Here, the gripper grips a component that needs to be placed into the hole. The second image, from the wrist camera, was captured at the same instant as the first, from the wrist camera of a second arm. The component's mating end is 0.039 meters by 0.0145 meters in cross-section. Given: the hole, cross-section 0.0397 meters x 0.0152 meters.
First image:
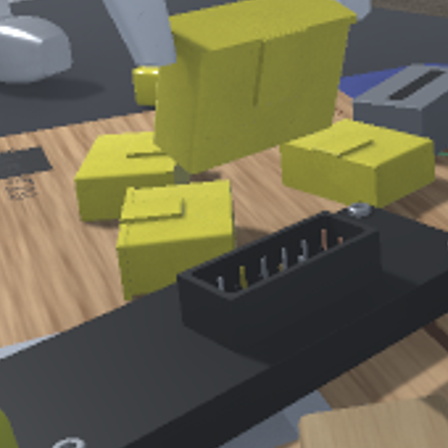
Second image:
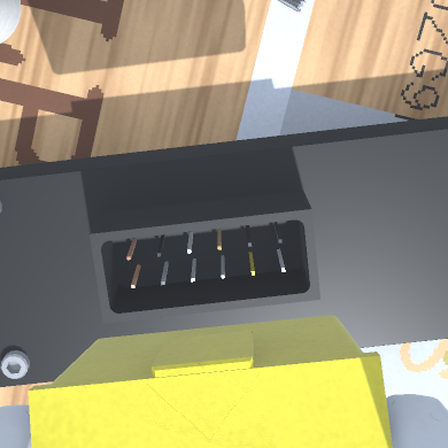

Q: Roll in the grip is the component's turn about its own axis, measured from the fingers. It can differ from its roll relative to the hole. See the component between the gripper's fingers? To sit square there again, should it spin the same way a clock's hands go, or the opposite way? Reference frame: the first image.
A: It should spin the same way as a clock's hands, by 4.4°.

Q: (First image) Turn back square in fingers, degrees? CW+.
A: +4.4°

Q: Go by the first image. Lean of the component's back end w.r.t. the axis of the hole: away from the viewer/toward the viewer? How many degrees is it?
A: toward, 13.8°

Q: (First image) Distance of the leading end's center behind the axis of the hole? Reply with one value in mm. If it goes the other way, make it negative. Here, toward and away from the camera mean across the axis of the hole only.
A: 3.8

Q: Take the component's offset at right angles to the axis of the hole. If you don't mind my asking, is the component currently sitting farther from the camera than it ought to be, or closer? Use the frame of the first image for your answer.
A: farther

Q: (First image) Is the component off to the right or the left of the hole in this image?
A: The left

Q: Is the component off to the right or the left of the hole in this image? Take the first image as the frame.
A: The left

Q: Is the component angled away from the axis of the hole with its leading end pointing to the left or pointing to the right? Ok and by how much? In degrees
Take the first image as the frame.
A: left, 11.0°

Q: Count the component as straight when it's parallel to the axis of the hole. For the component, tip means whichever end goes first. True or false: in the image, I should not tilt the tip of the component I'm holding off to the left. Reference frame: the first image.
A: True
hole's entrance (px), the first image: [281, 251]
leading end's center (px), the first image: [246, 134]
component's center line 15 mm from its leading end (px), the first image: [253, 74]
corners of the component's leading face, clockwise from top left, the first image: [150, 141], [293, 98], [334, 127], [191, 176]
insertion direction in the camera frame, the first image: [0.03, 0.94, 0.33]
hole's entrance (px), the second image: [206, 267]
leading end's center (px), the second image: [220, 374]
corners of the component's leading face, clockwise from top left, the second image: [92, 338], [338, 313], [351, 411], [100, 435]
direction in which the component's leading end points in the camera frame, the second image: [0.04, 0.14, 0.99]
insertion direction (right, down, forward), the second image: [0.00, -0.16, 0.99]
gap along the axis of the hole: 27.1 mm
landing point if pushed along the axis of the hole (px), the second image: [219, 295]
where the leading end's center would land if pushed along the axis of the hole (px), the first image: [257, 246]

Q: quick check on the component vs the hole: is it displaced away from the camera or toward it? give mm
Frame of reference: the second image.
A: away from the camera, 5.9 mm

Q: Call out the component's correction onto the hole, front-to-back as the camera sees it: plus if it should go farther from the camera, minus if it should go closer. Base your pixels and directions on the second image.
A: -5.9 mm

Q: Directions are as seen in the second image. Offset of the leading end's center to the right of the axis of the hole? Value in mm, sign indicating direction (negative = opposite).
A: 2.7

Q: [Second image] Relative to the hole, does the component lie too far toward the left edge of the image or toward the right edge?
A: It lies too far toward the right edge.
